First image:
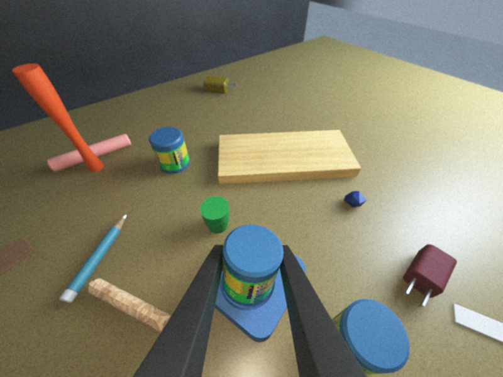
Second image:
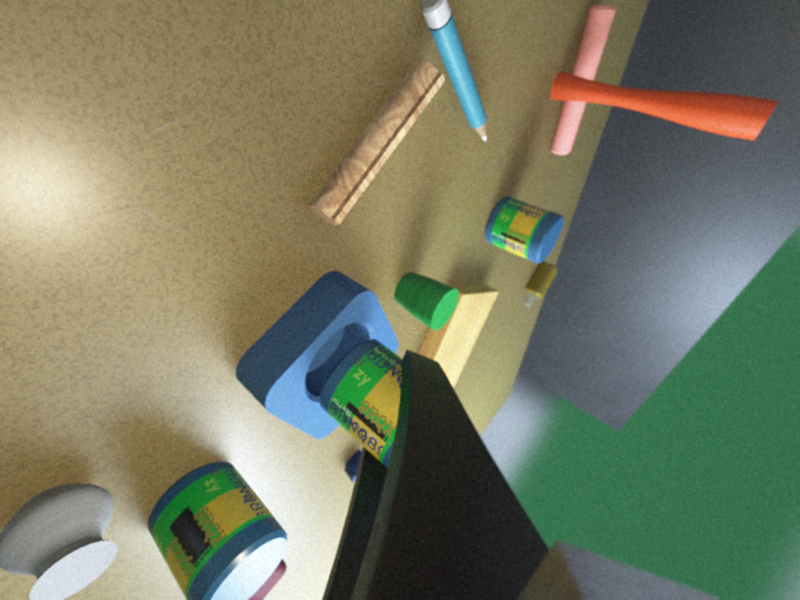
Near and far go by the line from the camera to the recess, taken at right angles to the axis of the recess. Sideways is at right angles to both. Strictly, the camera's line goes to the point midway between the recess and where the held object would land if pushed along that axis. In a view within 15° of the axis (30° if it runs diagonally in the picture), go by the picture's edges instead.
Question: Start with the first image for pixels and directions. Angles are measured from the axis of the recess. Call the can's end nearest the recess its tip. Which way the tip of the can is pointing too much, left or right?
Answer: It points too much to the left.

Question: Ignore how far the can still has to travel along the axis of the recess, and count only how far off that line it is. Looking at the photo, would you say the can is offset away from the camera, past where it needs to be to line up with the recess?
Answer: No

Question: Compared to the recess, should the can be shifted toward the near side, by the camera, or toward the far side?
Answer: Toward the far side, 3 mm.

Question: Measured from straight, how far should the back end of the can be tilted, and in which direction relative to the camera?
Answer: 7°, toward the camera
